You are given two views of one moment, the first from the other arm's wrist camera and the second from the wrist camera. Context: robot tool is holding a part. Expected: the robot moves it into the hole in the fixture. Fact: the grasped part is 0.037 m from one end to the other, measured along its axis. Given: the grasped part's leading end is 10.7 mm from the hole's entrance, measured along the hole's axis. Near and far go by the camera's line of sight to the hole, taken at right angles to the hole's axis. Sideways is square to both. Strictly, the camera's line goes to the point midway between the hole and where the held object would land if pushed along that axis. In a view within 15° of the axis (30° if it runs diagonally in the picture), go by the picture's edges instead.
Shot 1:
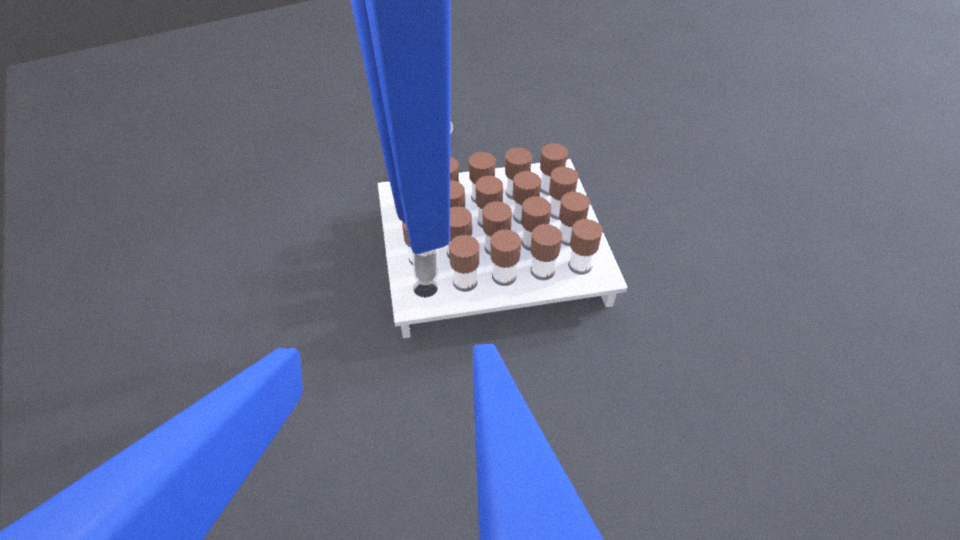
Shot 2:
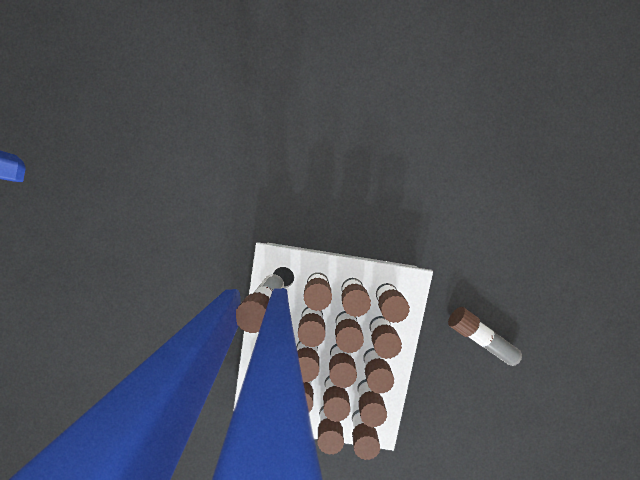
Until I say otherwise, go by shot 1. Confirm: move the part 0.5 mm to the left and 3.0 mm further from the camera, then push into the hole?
Not yet. Tilt the part's rear end 2° to the left and 5° further from the camera, pivoting on its tip. Then make that move, and guide it straight in.
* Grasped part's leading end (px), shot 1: [425, 275]
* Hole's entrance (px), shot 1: [425, 287]
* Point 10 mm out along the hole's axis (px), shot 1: [423, 271]
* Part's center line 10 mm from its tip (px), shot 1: [425, 259]
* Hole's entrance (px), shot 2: [283, 277]
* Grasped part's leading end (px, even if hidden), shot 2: [273, 283]
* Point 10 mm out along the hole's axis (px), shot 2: [281, 283]
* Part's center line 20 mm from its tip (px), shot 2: [263, 299]
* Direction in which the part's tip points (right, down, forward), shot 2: [0.10, -0.20, 0.97]
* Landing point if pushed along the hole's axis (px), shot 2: [276, 277]
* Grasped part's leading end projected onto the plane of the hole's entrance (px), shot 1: [427, 293]
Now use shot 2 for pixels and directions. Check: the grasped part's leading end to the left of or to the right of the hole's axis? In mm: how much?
2.9 mm left
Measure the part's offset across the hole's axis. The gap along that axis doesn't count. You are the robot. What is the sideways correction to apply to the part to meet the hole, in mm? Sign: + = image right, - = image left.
+2.9 mm
